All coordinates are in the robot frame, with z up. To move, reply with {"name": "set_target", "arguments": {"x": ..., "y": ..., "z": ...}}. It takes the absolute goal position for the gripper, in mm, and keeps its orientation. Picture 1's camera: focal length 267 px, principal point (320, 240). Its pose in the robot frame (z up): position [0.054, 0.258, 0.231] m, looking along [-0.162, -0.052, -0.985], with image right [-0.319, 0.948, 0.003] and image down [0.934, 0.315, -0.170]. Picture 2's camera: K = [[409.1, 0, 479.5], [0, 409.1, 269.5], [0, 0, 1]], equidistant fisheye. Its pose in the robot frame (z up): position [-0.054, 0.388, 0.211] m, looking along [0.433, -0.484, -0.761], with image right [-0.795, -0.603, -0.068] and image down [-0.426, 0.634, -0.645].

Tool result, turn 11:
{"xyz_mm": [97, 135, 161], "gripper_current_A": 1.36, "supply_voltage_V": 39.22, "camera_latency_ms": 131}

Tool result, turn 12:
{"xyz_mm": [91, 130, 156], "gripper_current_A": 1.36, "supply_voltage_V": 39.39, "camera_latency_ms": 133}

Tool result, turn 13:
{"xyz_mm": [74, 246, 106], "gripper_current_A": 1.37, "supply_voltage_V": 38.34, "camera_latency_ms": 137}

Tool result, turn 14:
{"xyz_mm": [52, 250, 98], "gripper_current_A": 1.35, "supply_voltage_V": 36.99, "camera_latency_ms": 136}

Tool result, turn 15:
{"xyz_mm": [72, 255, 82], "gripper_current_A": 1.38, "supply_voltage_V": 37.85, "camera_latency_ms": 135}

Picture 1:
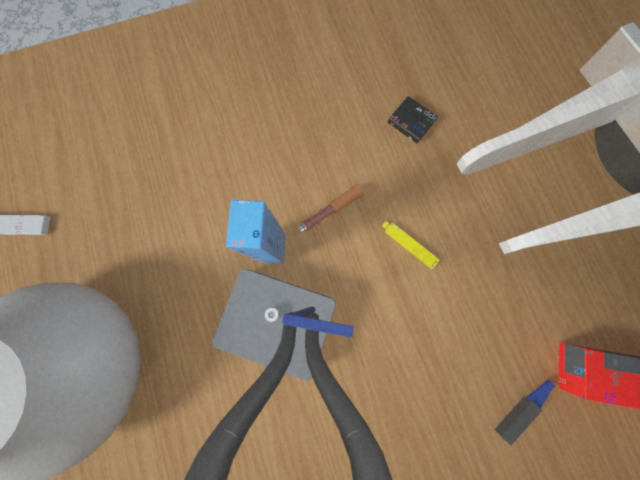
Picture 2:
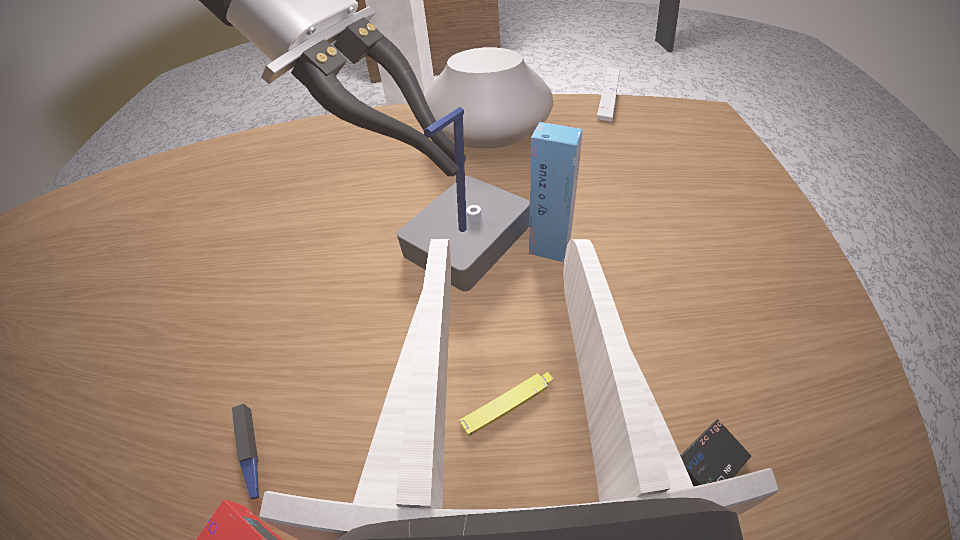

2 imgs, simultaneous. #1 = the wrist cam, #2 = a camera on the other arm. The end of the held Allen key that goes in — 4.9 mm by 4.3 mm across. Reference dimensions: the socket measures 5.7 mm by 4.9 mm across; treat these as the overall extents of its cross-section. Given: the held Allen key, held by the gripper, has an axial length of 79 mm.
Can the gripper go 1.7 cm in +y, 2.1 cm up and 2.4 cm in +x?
{"name": "set_target", "arguments": {"x": 96, "y": 272, "z": 103}}
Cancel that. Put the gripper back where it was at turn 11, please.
{"name": "set_target", "arguments": {"x": 97, "y": 135, "z": 161}}
